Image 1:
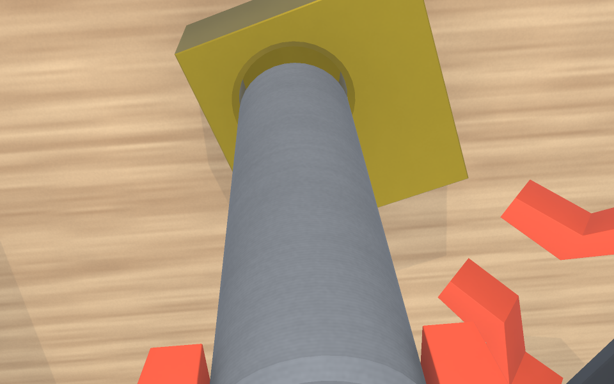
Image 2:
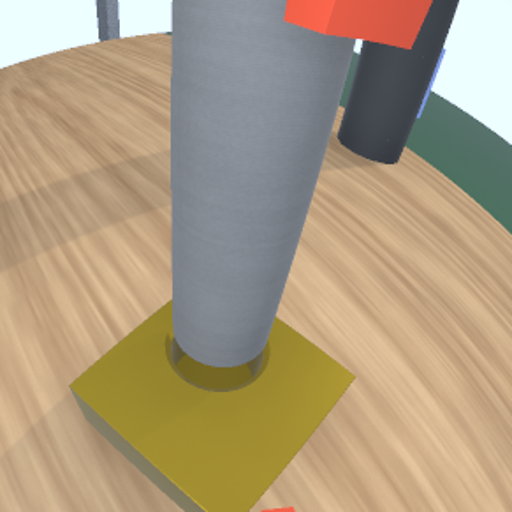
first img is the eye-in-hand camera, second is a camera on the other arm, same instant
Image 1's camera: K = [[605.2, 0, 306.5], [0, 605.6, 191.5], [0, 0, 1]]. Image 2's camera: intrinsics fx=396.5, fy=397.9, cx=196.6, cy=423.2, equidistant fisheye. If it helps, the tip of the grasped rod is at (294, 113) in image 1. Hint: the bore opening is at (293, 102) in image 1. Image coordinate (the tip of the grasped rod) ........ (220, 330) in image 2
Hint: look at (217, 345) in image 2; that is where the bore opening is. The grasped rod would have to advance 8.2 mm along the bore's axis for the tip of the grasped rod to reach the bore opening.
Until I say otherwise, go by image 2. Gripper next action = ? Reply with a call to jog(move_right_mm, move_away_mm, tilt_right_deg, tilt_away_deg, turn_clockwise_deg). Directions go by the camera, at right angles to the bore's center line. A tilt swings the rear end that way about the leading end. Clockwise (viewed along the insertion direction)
jog(-0.1, -0.2, 0, 0, 0)
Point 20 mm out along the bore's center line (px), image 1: (296, 132)
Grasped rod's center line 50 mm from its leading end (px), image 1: (302, 213)
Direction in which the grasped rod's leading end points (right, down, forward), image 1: [-0.05, -0.52, 0.85]
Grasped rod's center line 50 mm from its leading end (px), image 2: (239, 198)
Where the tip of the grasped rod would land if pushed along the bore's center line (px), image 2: (218, 344)
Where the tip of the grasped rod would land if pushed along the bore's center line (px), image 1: (293, 101)
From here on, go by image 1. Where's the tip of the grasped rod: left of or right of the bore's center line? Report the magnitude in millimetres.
0 mm
